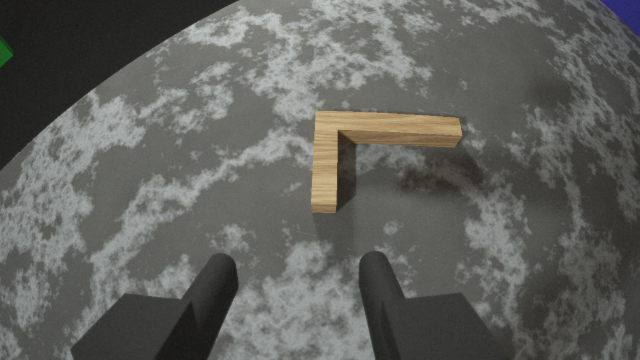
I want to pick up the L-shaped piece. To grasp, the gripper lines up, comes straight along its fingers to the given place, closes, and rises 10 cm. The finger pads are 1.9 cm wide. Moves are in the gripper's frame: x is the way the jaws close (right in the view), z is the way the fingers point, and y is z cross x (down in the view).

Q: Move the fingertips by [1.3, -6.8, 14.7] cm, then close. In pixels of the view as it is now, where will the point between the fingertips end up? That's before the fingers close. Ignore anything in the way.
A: [322, 104]

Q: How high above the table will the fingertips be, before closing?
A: 4.6 cm

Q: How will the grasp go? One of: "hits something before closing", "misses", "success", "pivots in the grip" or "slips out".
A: misses

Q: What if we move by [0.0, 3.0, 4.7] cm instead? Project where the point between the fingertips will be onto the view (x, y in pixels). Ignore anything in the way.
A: [305, 283]

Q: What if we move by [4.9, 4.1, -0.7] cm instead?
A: [416, 356]
